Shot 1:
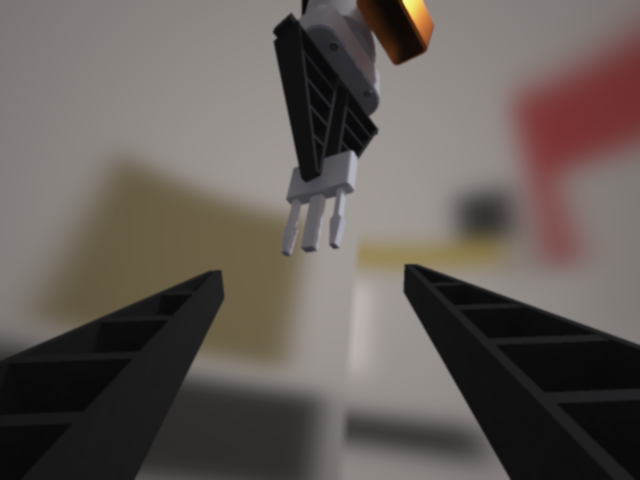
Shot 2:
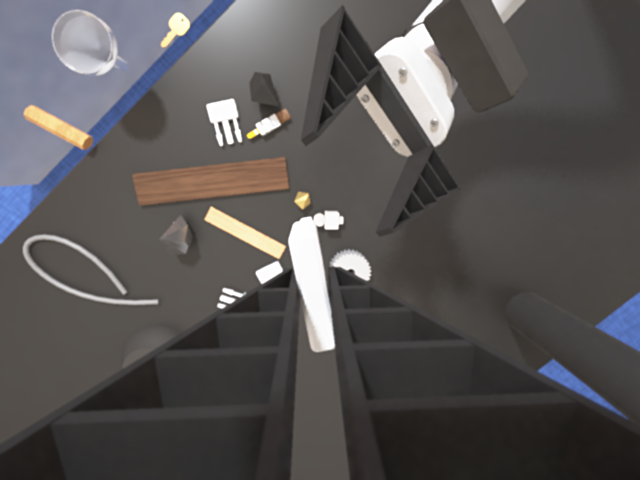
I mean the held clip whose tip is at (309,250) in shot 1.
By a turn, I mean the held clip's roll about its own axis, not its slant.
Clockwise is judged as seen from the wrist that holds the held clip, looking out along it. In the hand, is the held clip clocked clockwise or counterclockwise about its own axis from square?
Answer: Counterclockwise

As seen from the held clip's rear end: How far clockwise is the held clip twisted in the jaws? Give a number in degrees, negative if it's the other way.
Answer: -9

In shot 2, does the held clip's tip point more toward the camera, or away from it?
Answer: Away
